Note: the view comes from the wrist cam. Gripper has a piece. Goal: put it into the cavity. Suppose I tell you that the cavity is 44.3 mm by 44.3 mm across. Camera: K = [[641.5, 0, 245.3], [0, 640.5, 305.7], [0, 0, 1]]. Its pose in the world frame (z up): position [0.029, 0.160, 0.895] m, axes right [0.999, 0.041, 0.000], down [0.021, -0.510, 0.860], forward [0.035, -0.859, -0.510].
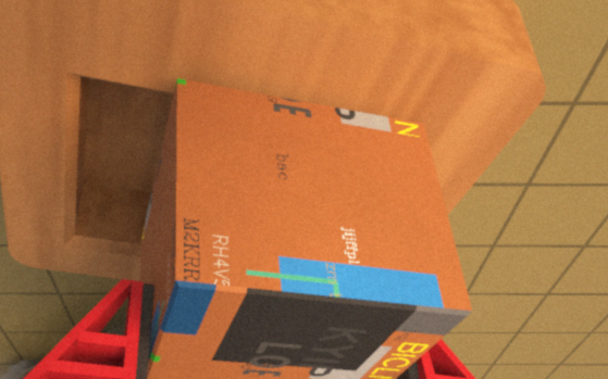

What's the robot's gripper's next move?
Swing the piece's rear end 3 deg left, pivoting on its leading end. Move the piece 15 mm left and 5 mm to the far side. Then push it straight in.

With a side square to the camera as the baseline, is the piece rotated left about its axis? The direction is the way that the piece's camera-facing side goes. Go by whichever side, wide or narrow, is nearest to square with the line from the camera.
no

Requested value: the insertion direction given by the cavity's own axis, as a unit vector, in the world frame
[0.00, 0.00, -1.00]

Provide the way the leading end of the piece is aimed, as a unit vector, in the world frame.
[-0.05, 0.01, -1.00]

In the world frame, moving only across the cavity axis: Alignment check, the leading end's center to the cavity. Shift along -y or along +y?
-y
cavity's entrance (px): (190, 194)
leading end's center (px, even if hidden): (268, 184)
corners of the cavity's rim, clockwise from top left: (78, 84), (336, 133), (267, 269), (73, 242)
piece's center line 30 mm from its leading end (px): (279, 321)
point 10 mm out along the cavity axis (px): (188, 234)
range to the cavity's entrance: 13.0 cm
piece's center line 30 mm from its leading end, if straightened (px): (271, 320)
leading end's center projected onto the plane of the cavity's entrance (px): (268, 179)
